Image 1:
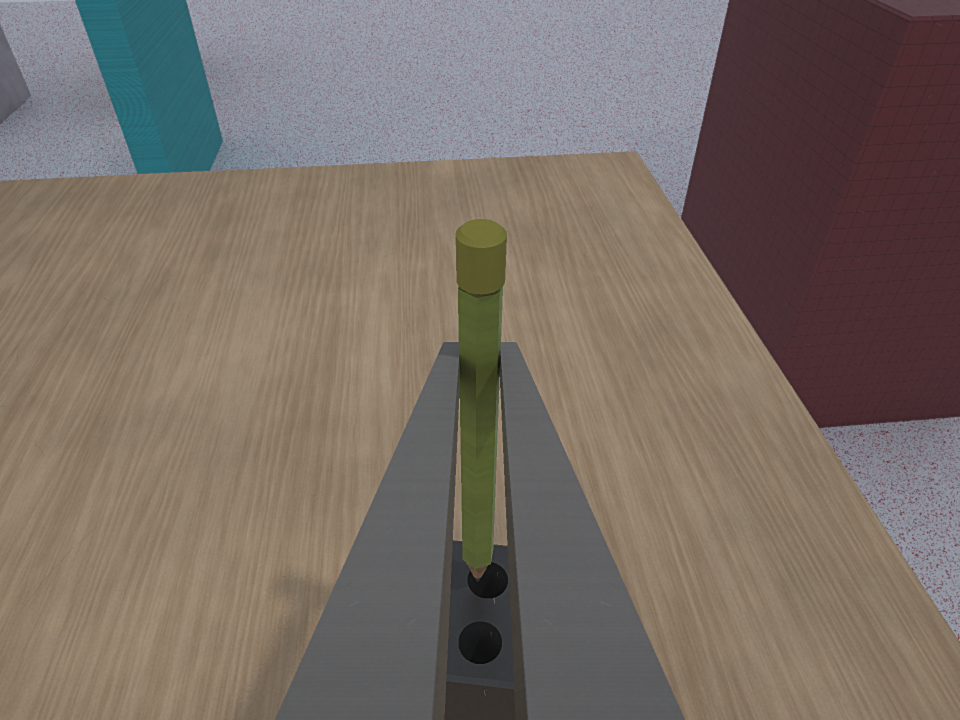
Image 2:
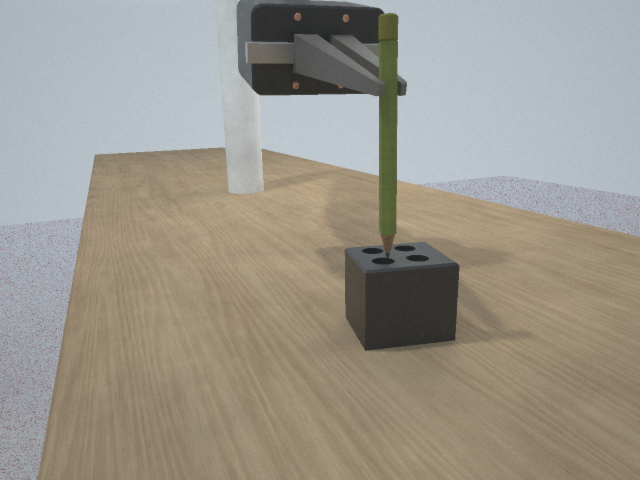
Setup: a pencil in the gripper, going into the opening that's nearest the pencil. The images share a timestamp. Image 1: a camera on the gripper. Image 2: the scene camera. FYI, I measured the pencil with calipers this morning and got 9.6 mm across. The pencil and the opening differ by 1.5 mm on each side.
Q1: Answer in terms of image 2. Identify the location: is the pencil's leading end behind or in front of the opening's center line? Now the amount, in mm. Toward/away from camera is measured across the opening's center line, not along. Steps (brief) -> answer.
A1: Image 2: leading end at [387, 258], opening at [383, 261]
Image 1: leading end at [477, 580], opening at [487, 579]
Let g be the gap along the axis, d the offset away from image 2's camera, and s the offset to the right in image 2
s ≈ 2.5 mm
In image 2 it looks 1.6 mm out along the axis: 0.95 g + 0.31 d = 1.6
In image 1 it looks -0.2 mm out along the axis: 0.51 g - 0.79 d + 0.35 s = -0.2
Solving: g = 1.0 mm, d = 2.0 mm
Answer: 2.0 mm behind
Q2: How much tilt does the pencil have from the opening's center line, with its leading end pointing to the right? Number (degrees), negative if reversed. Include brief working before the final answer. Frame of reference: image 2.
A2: Leading end at [387, 258]
50 mm back along its center line: [387, 167]
If it were straight, that would be at [389, 167]
The difference has a component of 1.1 px to the left
At about 1.93 px/mm, that's 1.1 / 1.93 = 0.6 mm
Its back end leans asin(0.6 / 50) = 1° that way, so its leading end points to the right
Answer: +1
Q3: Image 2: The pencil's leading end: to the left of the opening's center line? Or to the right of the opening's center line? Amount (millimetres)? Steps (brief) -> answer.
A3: Leading end at [387, 258], opening at [383, 261]
Gap along the axis ≈ 1.0 mm
Pushed straight in, it lands at [387, 260]
Its miss has a component of 4.5 px to the right
Scale that way ≈ 1.83 px/mm
Offset = 4.5 / 1.83 = 2.5 mm
Answer: 2.5 mm right
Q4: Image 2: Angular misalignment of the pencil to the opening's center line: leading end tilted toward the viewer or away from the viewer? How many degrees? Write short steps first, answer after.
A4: If it were straight, the pencil would be seen about 72° from end-on
It's seen about 73° from end-on
Its back end leans 73 - 72 = 1° away from the viewer, so its leading end points toward the viewer
Answer: 1 degree toward
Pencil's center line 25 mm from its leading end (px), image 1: [478, 533]
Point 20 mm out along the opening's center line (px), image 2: [383, 225]
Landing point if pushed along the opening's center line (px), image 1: [477, 582]
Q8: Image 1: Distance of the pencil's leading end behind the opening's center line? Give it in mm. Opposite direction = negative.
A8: -0.8
